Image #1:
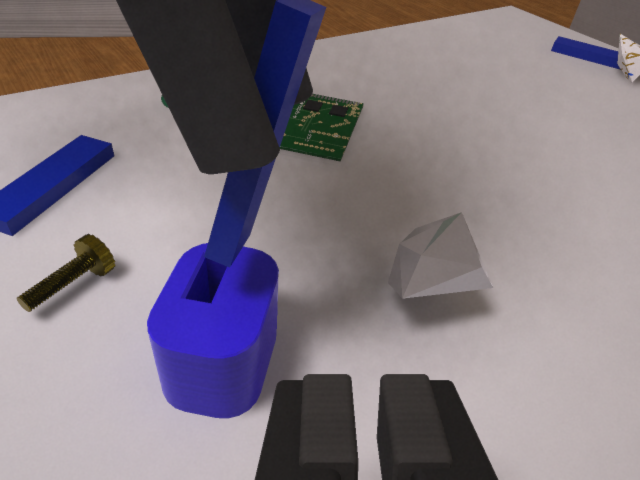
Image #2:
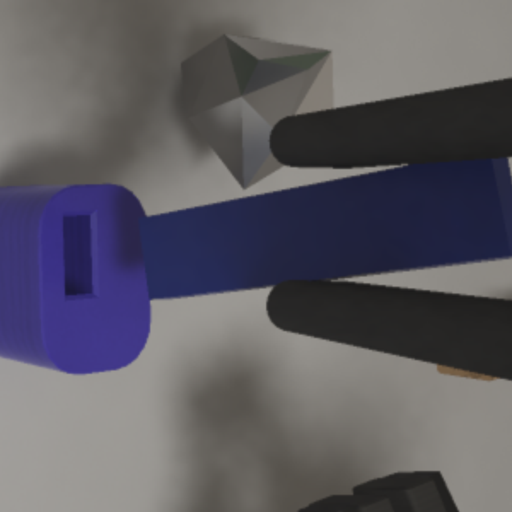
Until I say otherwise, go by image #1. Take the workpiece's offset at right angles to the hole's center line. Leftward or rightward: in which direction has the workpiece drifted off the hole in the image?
Rightward
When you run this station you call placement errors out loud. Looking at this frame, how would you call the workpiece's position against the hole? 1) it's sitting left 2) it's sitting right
2
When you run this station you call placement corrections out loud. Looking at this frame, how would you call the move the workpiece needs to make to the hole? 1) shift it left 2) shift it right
1
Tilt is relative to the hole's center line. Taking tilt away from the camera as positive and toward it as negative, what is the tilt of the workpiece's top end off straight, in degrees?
+5°
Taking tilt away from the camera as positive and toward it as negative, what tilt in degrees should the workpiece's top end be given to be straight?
-5°
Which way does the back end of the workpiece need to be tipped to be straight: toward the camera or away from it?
The back end needs to be tipped toward the camera.
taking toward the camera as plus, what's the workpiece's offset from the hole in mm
+3 mm
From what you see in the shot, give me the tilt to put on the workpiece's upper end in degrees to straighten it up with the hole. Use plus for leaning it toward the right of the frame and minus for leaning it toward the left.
-16°
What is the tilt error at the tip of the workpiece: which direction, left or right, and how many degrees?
Left, 16°
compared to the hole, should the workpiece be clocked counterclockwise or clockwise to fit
counterclockwise
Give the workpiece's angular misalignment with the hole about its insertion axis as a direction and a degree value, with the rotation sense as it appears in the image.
clockwise 4 deg
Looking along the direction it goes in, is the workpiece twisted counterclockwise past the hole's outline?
No.
